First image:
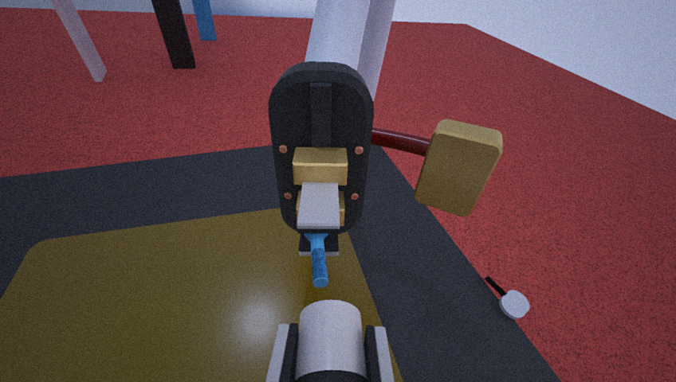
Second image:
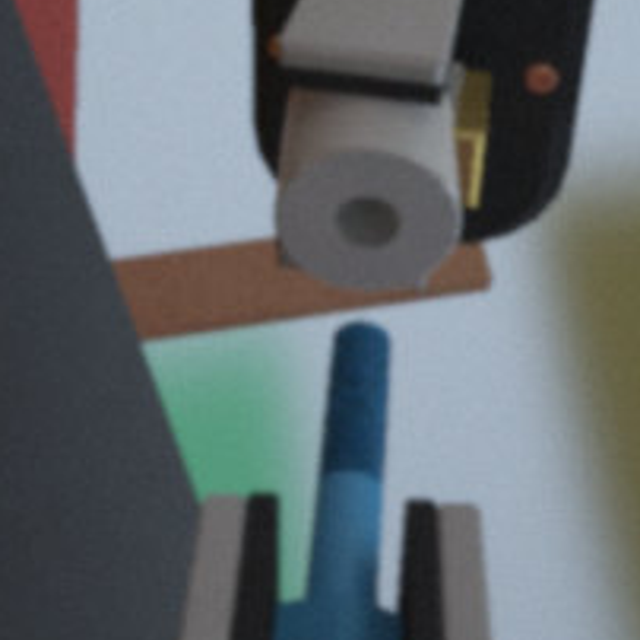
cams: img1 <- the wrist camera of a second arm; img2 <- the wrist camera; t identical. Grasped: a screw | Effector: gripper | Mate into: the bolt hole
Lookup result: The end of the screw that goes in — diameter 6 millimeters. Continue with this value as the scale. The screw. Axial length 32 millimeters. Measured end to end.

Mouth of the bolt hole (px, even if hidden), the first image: (330, 315)
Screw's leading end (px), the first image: (320, 283)
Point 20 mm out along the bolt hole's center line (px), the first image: (329, 267)
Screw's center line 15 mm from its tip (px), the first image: (318, 253)
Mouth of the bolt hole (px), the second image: (366, 223)
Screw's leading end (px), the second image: (362, 338)
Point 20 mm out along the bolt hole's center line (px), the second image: (364, 373)
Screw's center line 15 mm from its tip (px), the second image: (350, 484)
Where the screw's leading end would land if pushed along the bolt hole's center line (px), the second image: (364, 247)
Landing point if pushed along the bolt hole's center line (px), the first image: (320, 316)
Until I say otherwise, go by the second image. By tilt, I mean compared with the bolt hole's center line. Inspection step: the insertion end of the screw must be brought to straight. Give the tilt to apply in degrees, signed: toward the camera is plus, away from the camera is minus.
-5.5°
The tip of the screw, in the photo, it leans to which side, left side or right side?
right
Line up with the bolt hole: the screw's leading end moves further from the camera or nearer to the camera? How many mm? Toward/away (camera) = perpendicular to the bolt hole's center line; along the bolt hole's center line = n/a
Nearer, 3 mm
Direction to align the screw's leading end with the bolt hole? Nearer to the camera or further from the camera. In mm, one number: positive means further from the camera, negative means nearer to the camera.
-3
